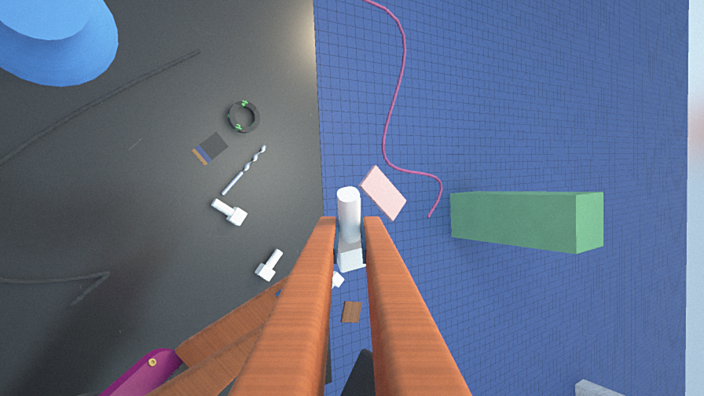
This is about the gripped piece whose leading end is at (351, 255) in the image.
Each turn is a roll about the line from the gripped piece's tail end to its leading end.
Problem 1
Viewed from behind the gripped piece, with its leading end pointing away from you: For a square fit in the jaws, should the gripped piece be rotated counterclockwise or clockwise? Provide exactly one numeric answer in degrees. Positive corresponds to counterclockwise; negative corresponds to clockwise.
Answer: -18
